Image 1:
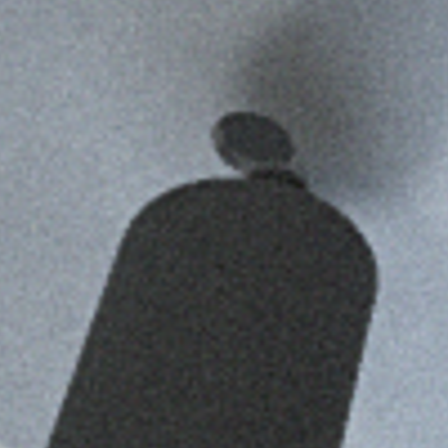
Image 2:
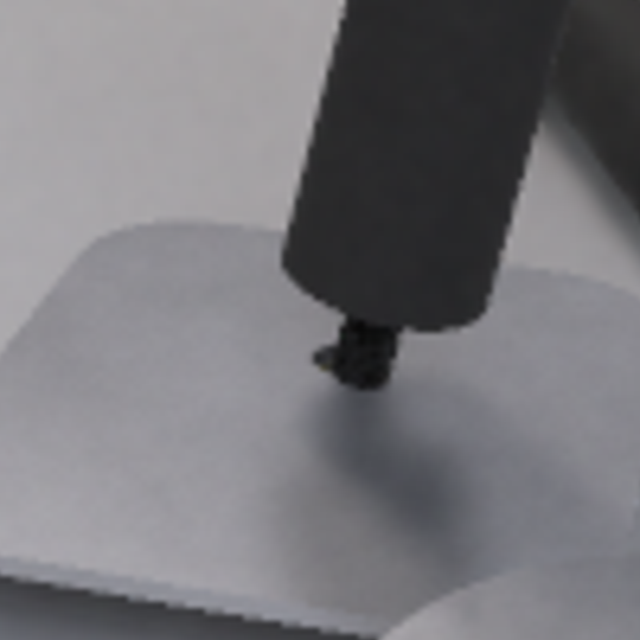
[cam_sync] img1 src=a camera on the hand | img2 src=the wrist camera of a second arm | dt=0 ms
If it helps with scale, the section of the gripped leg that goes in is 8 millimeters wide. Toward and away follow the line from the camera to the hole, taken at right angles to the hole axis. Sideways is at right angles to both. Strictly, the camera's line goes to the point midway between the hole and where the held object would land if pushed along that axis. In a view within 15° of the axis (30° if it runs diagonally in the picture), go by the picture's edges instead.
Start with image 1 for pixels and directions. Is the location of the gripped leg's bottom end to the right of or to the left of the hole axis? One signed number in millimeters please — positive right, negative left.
4.6
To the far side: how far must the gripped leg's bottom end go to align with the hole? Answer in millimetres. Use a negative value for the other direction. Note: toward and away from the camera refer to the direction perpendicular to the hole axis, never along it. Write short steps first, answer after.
Image 1: tip at [274, 191], hole at [253, 145]
Image 2: tip at [359, 376], hole at [347, 360]
Let g be the gap along the axis, d the offset away from image 1's camera, and s the offset to the right in image 1
s ≈ 4.6 mm
In image 1 it looks 3.5 mm out along the axis: 0.68 g + 0.74 d - 0.01 s = 3.5
In image 2 it looks -2.0 mm out along the axis: 0.89 g - 0.38 d - 0.24 s = -2.0
Solving: g = 0.7 mm, d = 4.1 mm
Answer: -4.1
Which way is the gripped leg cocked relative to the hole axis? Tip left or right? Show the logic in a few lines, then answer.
Tip at [274, 191]
30 mm back along its center line: [221, 373]
If it were straight, that would be at [171, 370]
The difference has a component of 44.3 px right
At about 10.24 px/mm, that's 44.3 / 10.24 = 4.3 mm
Its tail end leans asin(4.3 / 30) = 8° that way, so its tip points left
Answer: left
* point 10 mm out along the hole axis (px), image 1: [220, 199]
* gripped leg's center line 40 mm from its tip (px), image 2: [434, 89]
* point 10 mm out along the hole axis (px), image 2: [352, 291]
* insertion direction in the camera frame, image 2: [-0.07, 0.86, 0.51]
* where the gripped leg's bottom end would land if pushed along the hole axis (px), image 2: [358, 381]
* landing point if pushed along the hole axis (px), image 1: [276, 187]
